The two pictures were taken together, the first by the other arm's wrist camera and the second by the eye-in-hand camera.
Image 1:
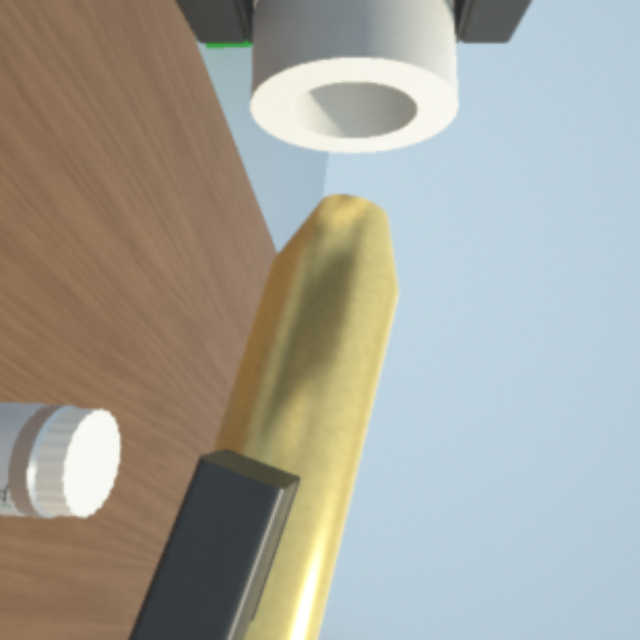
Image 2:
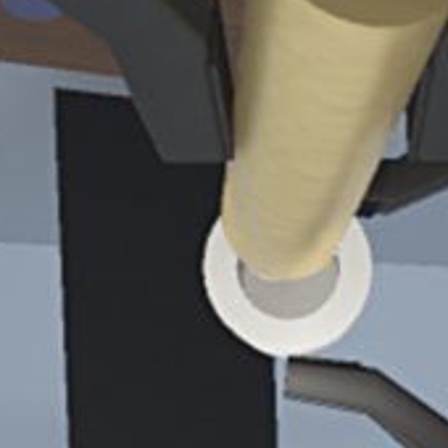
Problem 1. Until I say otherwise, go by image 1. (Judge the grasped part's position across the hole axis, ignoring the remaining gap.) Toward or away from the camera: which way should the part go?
Toward the camera

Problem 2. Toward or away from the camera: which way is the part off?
Away from the camera

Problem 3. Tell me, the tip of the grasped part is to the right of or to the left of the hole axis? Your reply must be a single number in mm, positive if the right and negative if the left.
0

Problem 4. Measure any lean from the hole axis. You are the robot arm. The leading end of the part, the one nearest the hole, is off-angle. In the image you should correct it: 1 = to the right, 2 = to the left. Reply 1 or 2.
2

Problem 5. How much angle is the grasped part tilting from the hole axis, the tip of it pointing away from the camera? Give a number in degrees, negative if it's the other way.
9
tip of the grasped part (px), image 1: (354, 212)
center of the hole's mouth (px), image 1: (354, 112)
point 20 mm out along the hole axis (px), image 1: (355, 232)
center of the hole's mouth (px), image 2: (288, 267)
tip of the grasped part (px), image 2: (274, 251)
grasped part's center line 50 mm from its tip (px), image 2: (325, 72)
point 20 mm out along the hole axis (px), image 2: (283, 249)
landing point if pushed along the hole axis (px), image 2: (279, 266)
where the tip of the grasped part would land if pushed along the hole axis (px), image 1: (353, 117)

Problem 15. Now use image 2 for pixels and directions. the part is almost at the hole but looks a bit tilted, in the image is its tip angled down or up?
its tip is angled down.

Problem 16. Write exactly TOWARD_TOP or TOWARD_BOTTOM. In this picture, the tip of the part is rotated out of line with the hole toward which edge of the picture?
TOWARD_BOTTOM
